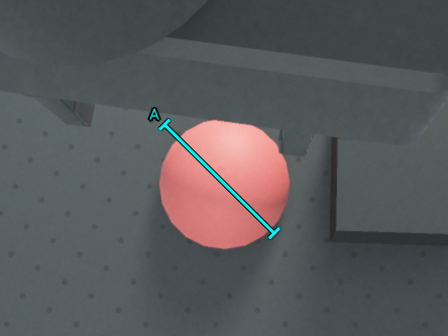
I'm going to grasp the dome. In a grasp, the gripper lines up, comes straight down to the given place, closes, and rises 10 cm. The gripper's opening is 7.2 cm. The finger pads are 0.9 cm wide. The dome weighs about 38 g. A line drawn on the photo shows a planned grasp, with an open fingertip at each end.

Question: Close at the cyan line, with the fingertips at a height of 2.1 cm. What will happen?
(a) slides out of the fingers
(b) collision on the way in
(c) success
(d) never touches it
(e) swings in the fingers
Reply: a
